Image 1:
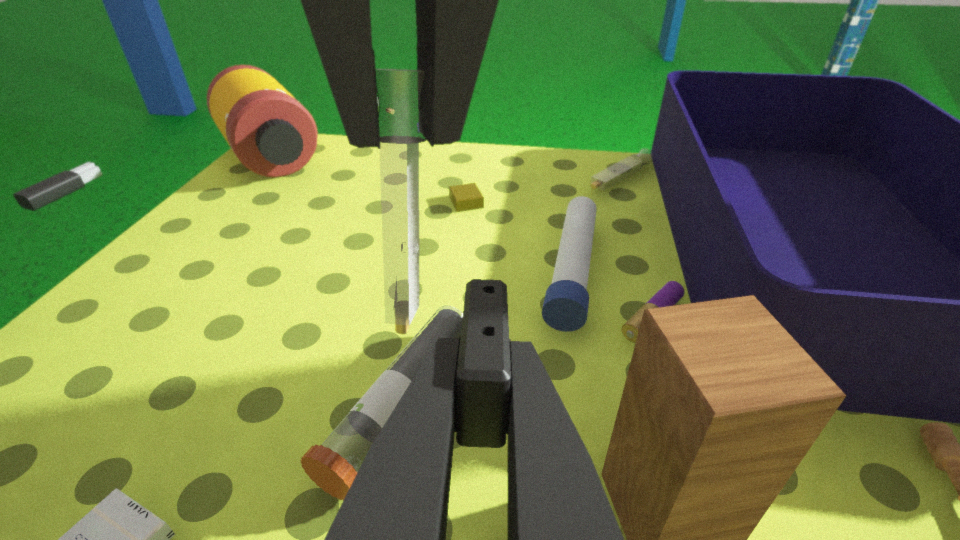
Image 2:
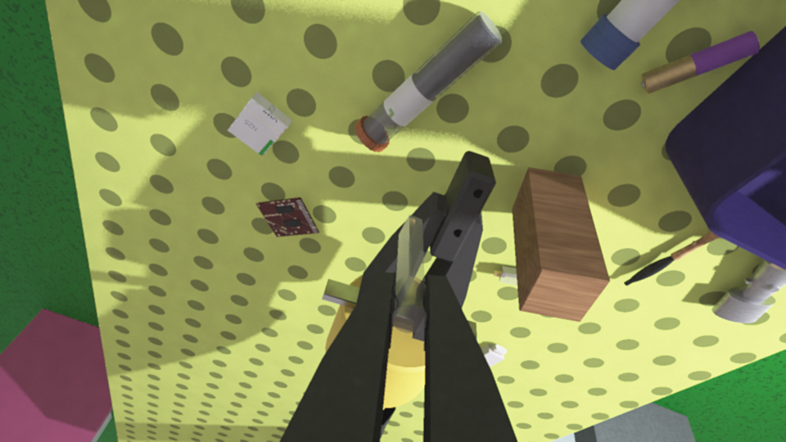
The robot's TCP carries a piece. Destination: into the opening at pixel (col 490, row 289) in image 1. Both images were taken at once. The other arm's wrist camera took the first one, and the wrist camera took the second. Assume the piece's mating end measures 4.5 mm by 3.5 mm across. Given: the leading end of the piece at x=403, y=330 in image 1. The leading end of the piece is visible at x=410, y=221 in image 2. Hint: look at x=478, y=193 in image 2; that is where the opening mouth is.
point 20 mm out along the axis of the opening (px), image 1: x=492, y=231
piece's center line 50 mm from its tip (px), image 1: x=399, y=144
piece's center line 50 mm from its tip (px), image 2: x=409, y=288
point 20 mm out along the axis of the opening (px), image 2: x=483, y=218
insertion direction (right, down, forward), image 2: [0.08, -0.56, 0.83]
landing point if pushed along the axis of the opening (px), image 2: x=410, y=221
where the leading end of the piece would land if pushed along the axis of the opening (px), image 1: x=403, y=331
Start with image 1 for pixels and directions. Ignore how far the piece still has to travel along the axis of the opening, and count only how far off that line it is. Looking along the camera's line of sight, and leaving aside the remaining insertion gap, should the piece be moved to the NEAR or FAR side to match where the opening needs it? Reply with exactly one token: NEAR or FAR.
FAR
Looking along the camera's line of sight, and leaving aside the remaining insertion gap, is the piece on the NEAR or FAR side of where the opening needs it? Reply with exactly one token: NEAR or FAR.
NEAR
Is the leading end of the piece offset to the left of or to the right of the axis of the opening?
left
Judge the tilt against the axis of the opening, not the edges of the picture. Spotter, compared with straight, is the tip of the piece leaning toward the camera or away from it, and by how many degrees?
Toward the camera, 4.9°
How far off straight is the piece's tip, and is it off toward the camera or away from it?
4.9°, toward the camera
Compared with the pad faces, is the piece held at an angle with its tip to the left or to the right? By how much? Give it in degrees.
left, 2.0 deg
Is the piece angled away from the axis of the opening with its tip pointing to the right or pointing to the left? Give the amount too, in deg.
left, 1.0 deg
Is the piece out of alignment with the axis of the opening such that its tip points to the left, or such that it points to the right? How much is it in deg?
left, 1.0 deg
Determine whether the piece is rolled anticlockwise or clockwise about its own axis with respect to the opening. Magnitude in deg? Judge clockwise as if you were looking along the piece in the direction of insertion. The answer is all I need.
clockwise, 5.4 deg
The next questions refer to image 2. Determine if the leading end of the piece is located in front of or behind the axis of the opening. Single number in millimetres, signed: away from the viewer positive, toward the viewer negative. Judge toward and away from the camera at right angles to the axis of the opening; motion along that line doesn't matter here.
13
